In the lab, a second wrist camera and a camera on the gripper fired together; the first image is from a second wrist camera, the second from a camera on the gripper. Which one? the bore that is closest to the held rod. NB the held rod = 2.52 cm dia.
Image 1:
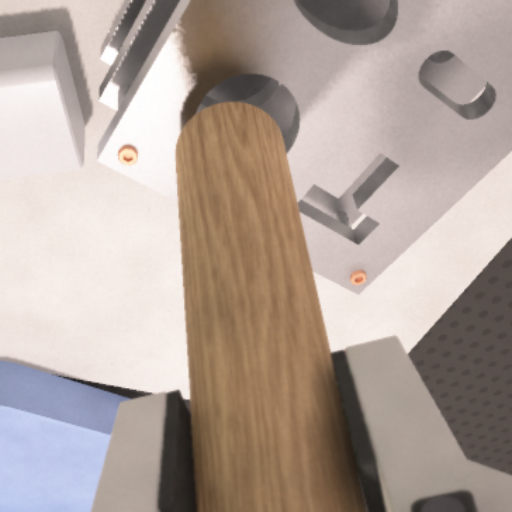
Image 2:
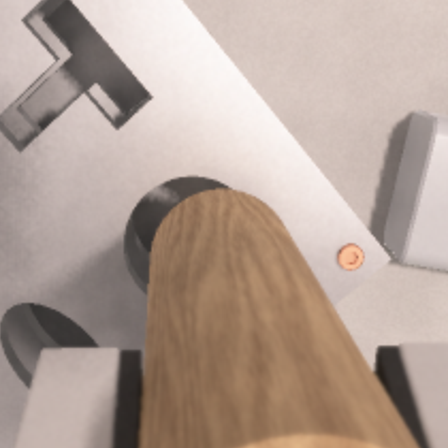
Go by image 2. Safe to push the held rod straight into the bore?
Not yet. Move the held rod 5 mm left and 1 mm up in the image. Then slide it straight in.
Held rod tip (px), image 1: [229, 154]
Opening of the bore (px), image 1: [247, 127]
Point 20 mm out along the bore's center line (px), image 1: [257, 176]
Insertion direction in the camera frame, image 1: [-0.09, -0.80, 0.59]
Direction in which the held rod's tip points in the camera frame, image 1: [-0.07, -0.81, 0.58]
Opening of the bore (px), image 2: [192, 246]
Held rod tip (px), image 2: [221, 261]
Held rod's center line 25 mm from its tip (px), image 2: [230, 295]
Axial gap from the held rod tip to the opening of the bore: 10 mm
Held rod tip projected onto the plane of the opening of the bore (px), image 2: [219, 249]
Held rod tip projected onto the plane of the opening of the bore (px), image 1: [225, 130]
